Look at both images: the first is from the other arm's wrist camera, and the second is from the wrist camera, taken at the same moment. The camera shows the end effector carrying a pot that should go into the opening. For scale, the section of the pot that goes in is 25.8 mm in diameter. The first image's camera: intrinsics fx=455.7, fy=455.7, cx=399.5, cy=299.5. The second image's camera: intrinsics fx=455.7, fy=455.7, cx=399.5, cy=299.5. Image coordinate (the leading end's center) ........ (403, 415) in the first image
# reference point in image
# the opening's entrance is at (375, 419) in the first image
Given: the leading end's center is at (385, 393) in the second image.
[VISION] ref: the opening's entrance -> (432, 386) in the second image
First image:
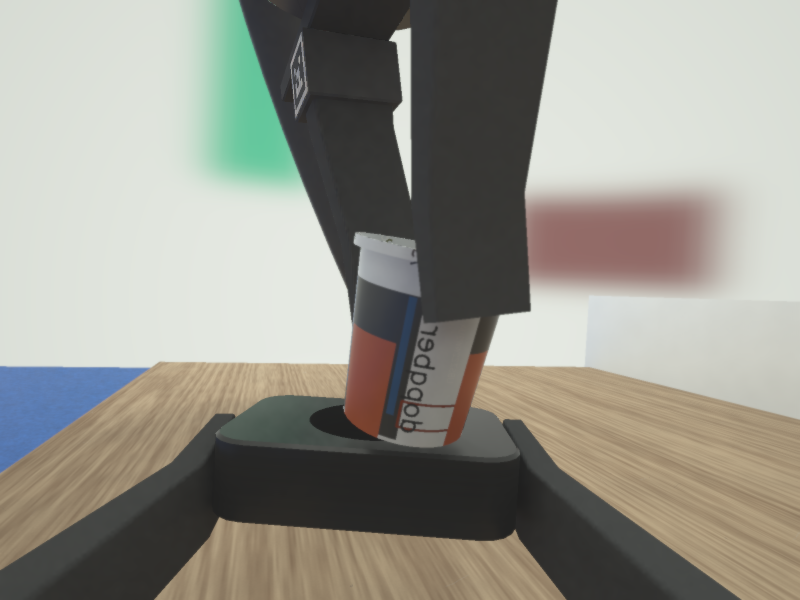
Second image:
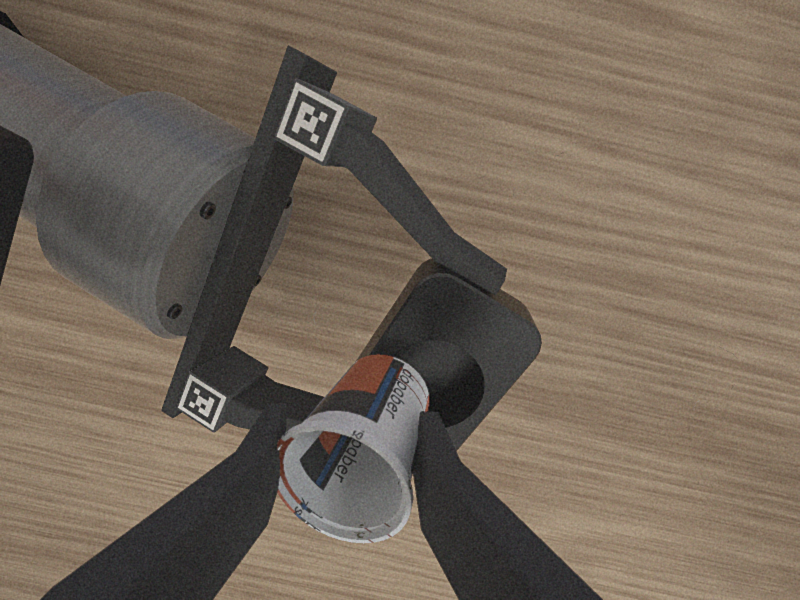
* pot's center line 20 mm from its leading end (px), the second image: (362, 438)
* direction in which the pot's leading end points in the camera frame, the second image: [0.27, -0.40, 0.88]
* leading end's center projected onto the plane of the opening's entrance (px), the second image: (387, 384)
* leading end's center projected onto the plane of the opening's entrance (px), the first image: (402, 437)
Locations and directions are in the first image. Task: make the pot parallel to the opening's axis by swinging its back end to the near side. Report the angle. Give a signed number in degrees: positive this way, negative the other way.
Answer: -9
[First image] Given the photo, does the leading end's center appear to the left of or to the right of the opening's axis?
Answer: right
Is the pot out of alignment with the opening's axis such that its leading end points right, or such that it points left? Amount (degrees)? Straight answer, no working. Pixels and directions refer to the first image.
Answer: 8° left
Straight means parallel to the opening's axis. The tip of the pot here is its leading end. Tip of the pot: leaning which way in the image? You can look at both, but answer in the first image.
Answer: Left
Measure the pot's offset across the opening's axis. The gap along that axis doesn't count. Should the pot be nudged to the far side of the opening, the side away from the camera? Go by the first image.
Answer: Yes
